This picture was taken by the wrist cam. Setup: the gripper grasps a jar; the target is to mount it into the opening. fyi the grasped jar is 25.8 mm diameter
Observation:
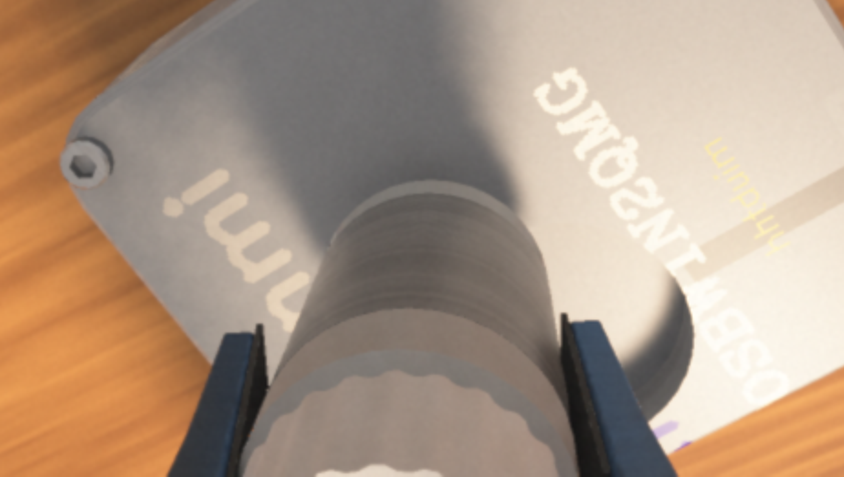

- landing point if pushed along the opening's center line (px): (436, 258)
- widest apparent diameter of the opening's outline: 258 px
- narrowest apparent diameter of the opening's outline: 223 px
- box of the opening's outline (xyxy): [436, 223, 693, 447]
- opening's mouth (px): (563, 339)
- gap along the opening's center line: 6.1 mm
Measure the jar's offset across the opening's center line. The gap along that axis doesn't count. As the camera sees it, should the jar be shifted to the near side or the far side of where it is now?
the far side
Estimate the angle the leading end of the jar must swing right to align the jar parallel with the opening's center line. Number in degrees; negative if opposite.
0
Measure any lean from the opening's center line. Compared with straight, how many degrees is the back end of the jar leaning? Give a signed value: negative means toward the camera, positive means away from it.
-8°
